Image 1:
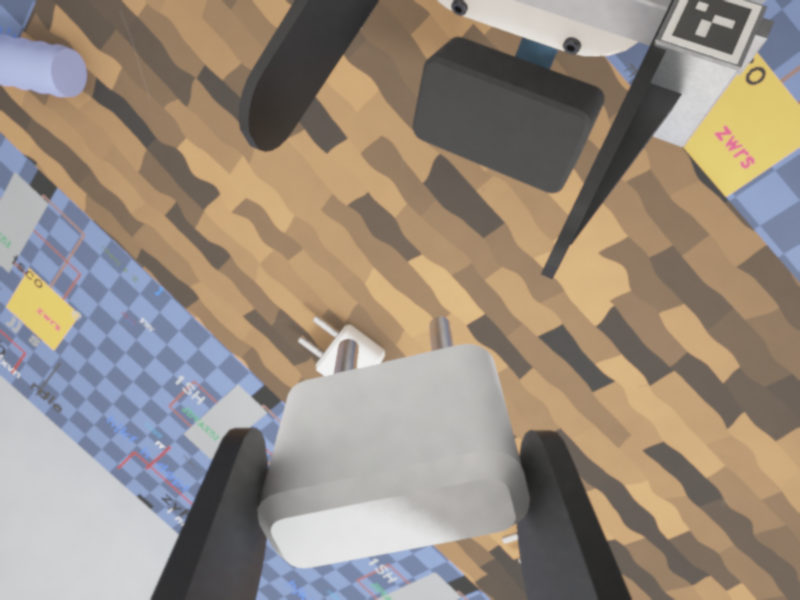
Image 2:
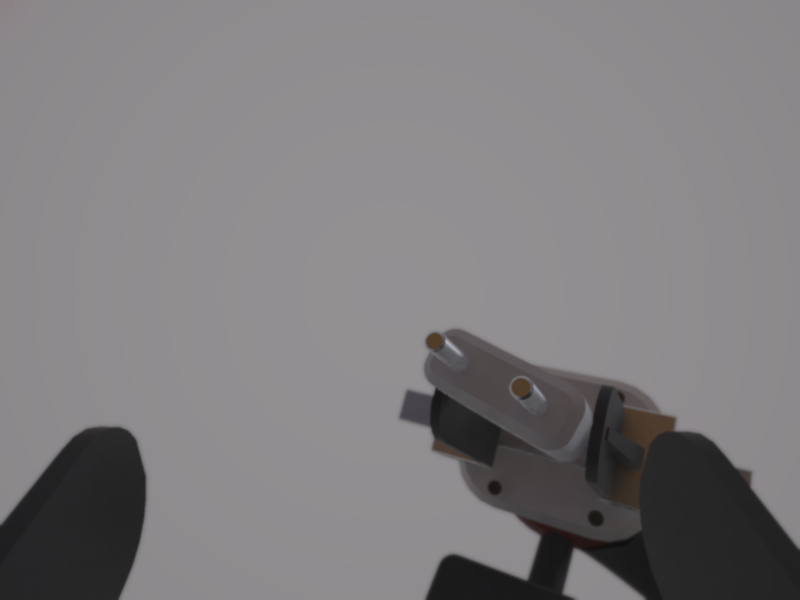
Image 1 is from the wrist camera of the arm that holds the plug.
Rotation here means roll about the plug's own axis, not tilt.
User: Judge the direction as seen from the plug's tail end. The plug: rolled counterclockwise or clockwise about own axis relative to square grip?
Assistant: Counterclockwise

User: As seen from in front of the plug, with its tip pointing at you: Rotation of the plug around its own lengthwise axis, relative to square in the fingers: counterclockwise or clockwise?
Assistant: Clockwise

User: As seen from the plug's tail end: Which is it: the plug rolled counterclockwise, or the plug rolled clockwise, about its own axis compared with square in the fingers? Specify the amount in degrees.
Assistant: Counterclockwise, 16°

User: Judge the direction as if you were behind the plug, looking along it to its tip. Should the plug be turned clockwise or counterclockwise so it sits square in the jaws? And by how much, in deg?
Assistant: Clockwise, 16°
